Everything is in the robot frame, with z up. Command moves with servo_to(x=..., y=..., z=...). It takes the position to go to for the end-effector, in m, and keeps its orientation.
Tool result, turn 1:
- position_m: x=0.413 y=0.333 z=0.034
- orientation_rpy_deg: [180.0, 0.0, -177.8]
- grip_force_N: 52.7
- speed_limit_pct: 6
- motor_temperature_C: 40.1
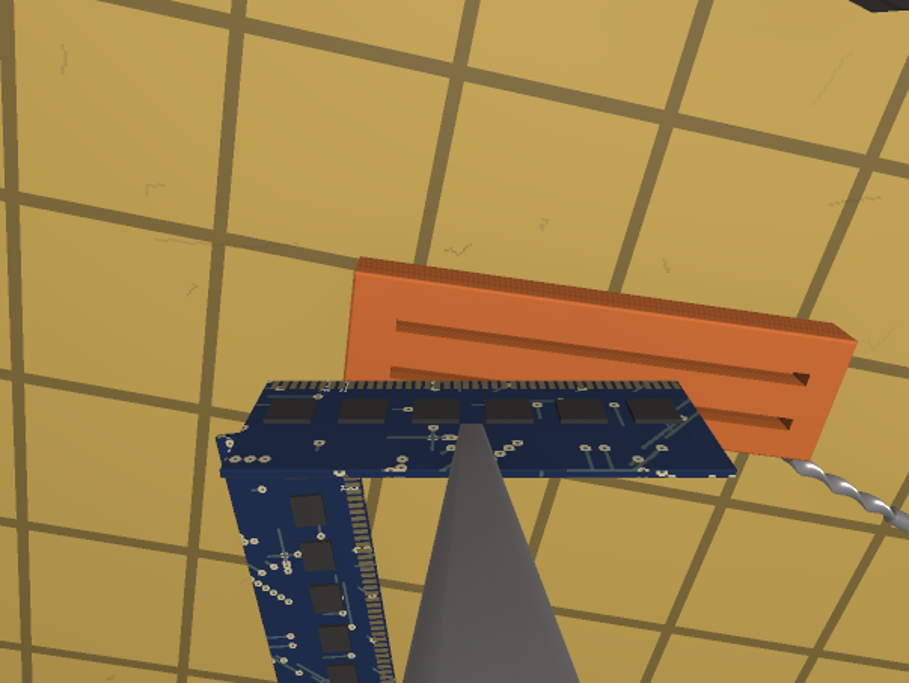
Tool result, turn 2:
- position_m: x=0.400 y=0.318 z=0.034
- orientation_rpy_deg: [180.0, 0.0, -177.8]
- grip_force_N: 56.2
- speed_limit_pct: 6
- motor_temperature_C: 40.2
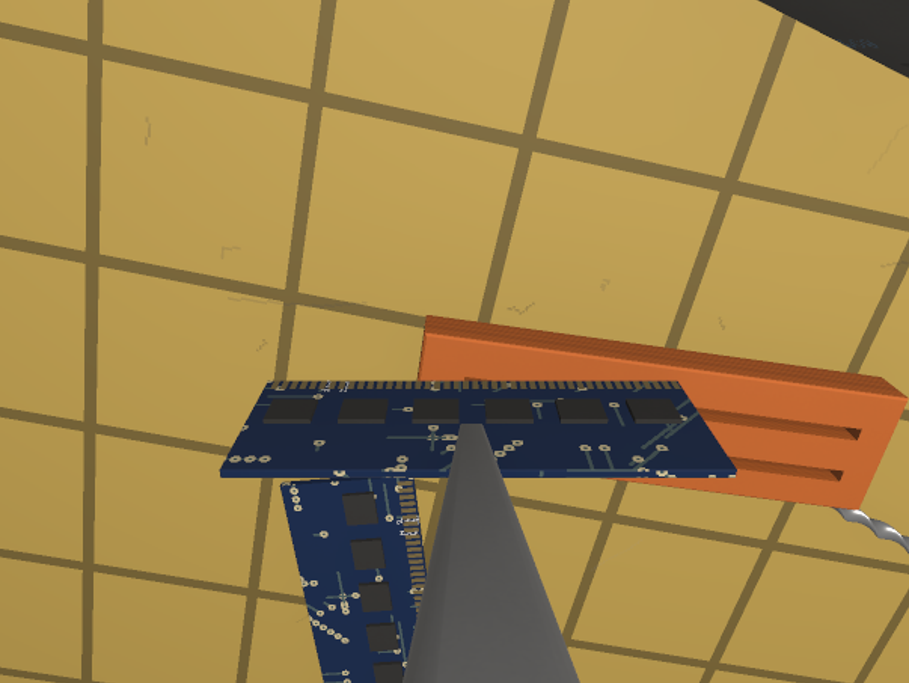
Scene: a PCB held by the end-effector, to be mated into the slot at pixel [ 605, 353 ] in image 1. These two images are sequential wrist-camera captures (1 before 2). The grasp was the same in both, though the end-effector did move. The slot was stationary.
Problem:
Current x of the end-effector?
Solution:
0.400 m
